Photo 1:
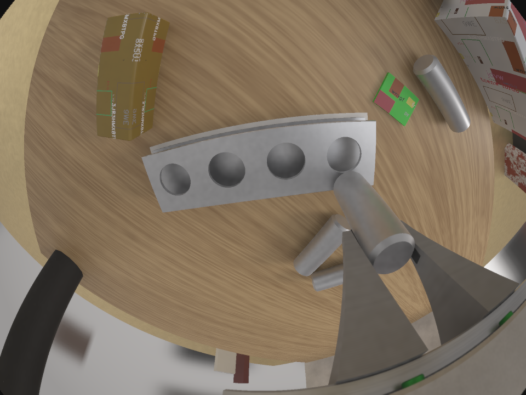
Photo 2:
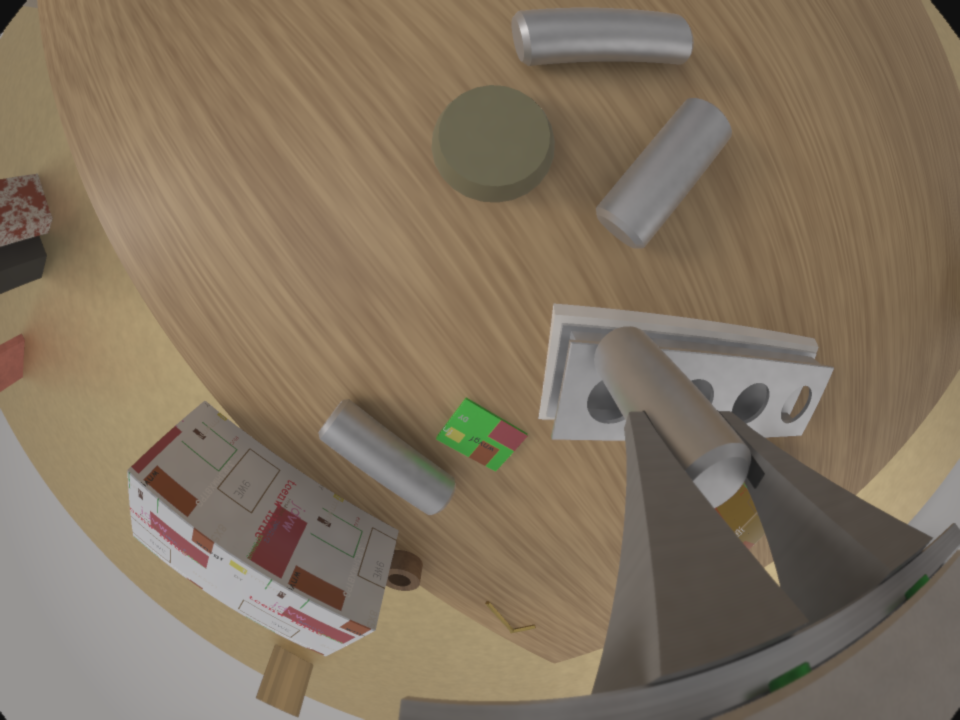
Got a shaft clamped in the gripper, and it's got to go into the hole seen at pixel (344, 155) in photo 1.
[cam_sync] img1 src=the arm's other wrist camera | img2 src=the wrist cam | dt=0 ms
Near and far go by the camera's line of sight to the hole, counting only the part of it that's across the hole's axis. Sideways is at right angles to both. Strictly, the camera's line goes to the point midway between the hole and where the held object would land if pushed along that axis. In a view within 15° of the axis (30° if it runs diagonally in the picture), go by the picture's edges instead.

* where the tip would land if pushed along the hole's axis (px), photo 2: [620, 351]
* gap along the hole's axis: 1 mm
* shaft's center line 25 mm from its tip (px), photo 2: [651, 392]
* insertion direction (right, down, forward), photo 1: [0.02, -0.50, 0.87]
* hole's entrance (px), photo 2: [615, 400]
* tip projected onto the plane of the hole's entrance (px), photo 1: [348, 185]
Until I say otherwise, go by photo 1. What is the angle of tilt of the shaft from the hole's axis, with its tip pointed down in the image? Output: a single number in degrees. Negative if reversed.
-1
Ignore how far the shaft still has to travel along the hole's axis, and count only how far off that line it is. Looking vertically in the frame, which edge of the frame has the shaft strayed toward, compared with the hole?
The bottom edge
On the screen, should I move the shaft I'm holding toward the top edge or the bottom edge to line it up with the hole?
top
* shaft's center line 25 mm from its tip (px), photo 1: [363, 207]
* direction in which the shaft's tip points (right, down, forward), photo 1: [0.07, -0.51, 0.86]
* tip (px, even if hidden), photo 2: [621, 352]
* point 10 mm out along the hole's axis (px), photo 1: [351, 160]
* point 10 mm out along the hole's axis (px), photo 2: [623, 416]
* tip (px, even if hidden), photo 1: [348, 186]
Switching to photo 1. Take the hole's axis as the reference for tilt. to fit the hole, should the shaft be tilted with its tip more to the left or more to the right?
left
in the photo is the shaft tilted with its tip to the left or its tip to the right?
right
